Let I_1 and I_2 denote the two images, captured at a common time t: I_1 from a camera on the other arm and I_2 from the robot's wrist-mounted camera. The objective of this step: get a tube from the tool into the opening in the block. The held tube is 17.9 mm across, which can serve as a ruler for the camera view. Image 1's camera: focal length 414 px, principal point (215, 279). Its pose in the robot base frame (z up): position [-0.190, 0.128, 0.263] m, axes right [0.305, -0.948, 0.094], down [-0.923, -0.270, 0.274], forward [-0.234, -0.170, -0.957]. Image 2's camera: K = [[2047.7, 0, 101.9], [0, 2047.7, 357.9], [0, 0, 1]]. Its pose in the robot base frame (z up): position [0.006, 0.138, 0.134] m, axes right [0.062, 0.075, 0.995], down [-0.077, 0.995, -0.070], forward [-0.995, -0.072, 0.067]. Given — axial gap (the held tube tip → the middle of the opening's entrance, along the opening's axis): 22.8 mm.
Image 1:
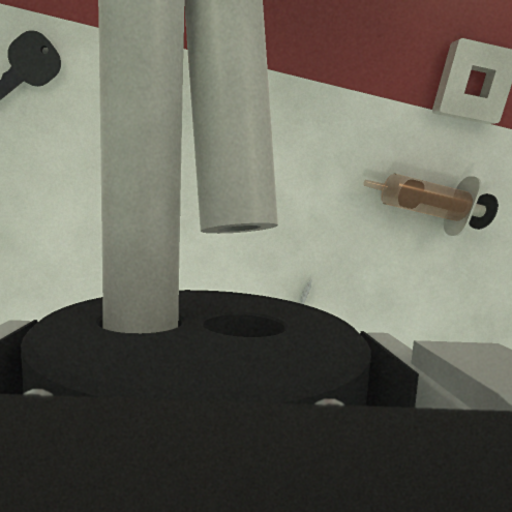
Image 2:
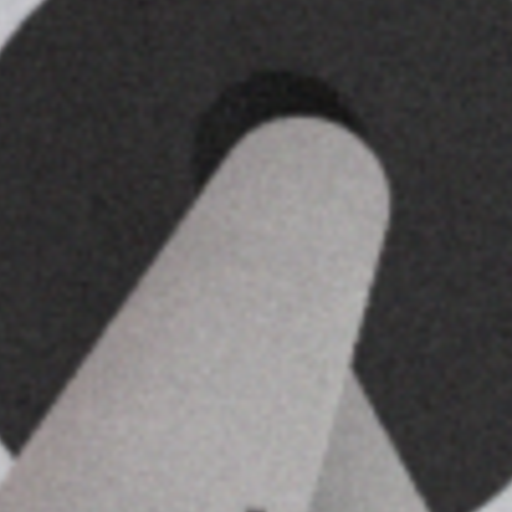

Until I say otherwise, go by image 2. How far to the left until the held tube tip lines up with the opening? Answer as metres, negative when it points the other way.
0.0007
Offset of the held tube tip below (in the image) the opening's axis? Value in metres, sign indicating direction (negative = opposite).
0.0023
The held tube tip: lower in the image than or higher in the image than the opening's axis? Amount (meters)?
0.0023 m lower
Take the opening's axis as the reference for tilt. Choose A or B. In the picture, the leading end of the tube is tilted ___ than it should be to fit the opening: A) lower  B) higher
B
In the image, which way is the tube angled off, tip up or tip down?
Tip up
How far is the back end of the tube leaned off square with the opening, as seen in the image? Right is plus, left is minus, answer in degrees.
-10°
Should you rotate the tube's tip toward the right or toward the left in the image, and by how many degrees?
Toward the left, 10°
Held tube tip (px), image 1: (239, 228)
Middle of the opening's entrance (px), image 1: (244, 323)
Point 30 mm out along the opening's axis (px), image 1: (250, 197)
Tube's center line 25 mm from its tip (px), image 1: (231, 120)
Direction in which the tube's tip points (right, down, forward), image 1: [0.07, 1.00, 0.01]
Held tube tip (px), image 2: (301, 204)
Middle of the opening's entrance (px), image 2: (278, 159)
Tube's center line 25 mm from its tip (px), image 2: (273, 263)
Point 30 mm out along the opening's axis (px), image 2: (300, 189)
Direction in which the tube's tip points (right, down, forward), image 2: [0.19, -0.28, 0.94]
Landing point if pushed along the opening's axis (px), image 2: (284, 180)
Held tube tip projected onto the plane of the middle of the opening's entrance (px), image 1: (234, 323)
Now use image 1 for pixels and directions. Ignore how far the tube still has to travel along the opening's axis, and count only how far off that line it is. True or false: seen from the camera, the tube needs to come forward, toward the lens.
False
